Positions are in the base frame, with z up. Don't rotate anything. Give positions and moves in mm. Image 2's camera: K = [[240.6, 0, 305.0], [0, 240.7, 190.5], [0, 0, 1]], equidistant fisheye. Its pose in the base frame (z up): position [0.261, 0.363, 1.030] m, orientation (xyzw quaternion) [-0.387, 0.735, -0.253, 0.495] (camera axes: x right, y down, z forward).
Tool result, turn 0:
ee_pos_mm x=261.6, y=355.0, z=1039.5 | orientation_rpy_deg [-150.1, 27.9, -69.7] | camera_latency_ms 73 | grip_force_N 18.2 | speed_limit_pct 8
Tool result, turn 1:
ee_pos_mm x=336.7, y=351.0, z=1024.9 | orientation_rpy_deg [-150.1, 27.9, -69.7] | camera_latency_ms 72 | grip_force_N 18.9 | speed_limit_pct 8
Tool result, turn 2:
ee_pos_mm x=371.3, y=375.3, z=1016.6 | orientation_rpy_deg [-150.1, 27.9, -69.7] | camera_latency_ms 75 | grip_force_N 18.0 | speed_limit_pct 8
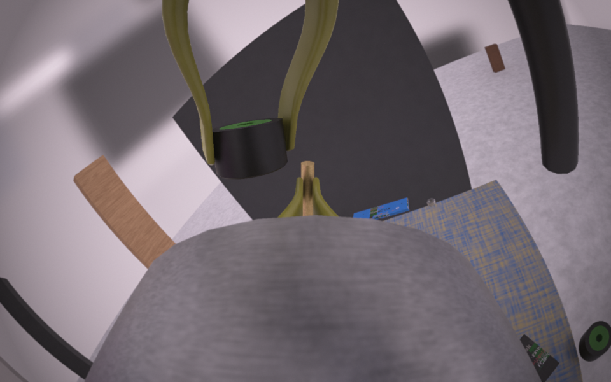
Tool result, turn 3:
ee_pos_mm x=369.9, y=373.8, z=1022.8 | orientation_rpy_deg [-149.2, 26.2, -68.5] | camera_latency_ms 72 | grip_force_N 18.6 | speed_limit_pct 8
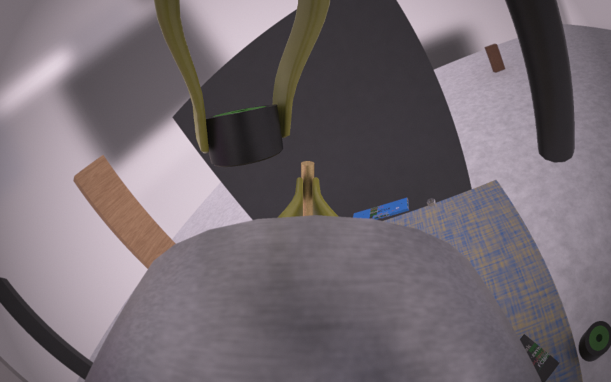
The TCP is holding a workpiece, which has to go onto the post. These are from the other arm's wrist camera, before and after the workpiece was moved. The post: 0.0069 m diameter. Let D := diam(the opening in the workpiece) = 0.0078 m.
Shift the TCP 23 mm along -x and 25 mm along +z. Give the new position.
x=346.9, y=373.8, z=1047.8
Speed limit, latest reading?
8%
